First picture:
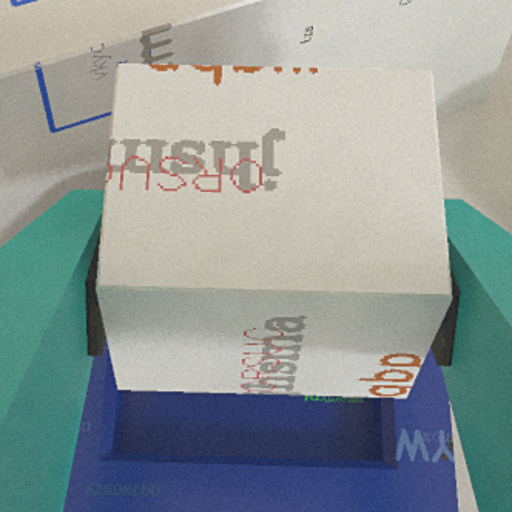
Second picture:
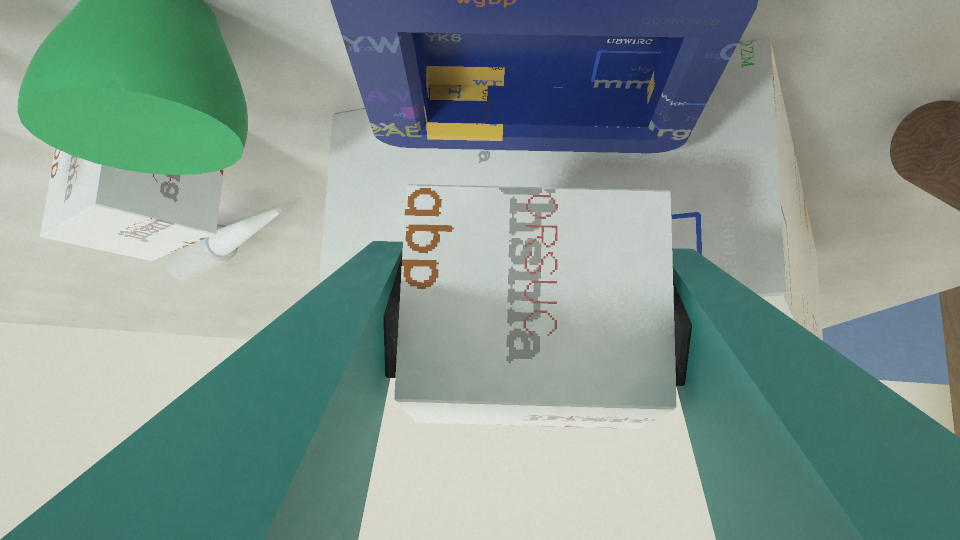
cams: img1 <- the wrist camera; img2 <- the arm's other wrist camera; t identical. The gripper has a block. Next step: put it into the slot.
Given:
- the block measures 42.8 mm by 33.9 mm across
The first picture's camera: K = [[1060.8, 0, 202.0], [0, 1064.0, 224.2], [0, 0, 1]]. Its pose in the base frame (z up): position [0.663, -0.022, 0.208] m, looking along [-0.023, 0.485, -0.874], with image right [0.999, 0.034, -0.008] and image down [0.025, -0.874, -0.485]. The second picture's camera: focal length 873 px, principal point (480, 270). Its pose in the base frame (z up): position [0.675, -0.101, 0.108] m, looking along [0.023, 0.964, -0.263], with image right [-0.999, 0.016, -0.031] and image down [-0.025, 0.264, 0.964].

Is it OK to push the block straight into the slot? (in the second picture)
Yes. It's lined up and straight, so slide it straight in.
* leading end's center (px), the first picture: (262, 291)
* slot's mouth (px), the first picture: (249, 349)
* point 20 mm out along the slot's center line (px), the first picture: (252, 302)
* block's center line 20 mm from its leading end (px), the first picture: (268, 229)
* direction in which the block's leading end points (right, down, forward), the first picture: [0.01, 0.49, 0.87]
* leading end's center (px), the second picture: (533, 219)
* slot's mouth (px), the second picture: (542, 92)
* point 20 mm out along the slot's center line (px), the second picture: (540, 191)
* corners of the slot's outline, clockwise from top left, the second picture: (410, 38), (686, 43), (648, 136), (427, 131)
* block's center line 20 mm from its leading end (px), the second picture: (531, 328)
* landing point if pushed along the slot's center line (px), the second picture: (535, 90)
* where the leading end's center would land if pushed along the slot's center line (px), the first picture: (256, 353)
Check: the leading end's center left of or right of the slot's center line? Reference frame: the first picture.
right
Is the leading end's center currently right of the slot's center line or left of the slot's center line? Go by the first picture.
right
